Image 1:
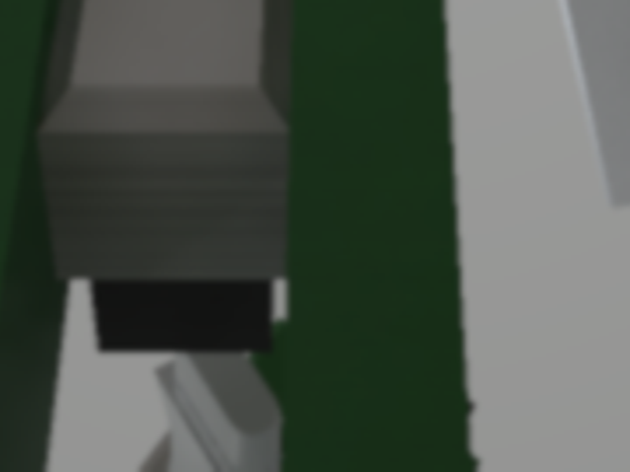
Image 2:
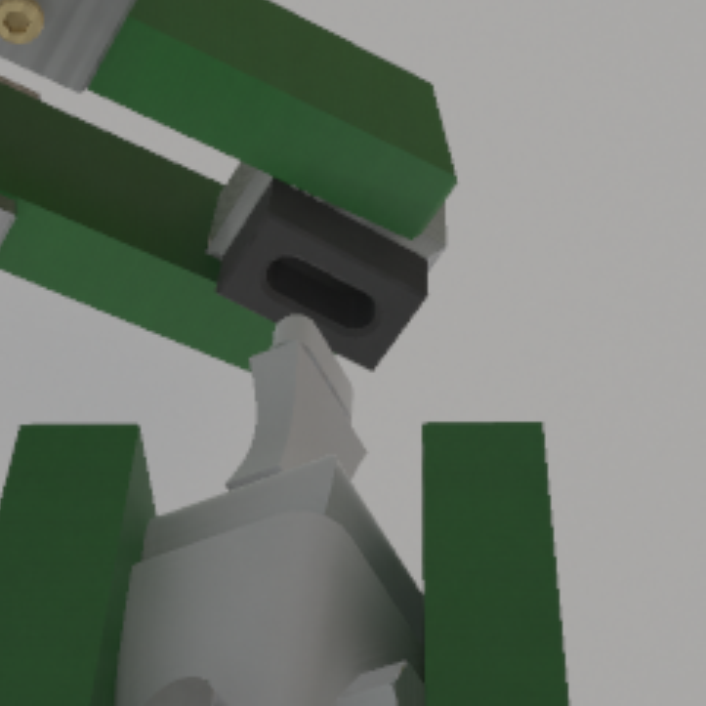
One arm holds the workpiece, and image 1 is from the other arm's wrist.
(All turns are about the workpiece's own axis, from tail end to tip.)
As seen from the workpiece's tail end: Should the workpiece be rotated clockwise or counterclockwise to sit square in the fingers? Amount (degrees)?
Clockwise, 25°
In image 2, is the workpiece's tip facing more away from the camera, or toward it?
Away
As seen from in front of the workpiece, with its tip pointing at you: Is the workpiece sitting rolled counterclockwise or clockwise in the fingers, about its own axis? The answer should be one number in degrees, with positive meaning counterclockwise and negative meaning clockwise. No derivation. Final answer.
-25
